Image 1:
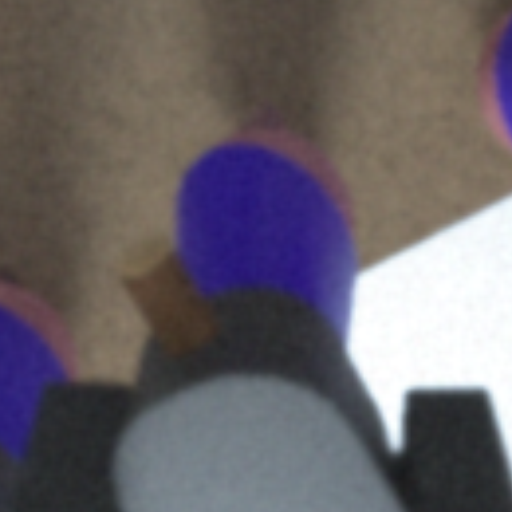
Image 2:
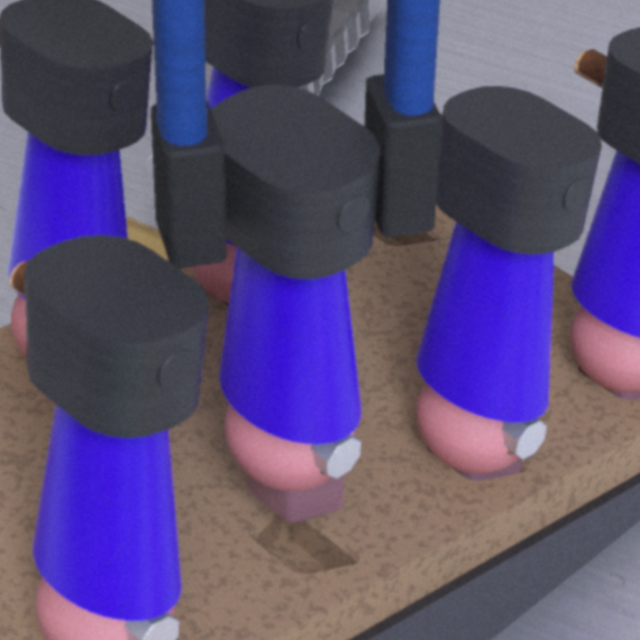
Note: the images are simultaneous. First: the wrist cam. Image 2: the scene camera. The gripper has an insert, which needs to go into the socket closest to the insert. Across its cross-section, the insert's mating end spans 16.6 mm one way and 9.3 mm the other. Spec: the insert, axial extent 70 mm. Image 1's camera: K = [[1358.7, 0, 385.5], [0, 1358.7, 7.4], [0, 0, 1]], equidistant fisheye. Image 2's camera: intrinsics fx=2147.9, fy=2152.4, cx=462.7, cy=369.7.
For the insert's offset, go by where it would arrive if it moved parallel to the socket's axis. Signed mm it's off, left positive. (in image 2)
2.5 mm
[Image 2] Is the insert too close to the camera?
No.
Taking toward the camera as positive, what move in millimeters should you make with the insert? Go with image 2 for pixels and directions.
5.8 mm
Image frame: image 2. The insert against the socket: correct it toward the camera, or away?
toward the camera
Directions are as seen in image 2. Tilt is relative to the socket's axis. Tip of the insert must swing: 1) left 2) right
1
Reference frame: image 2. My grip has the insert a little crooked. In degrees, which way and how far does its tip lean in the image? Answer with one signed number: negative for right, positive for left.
-4°
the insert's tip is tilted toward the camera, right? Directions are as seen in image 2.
no
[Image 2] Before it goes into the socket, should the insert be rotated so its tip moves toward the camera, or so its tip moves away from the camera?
It should be rotated so its tip moves toward the camera.
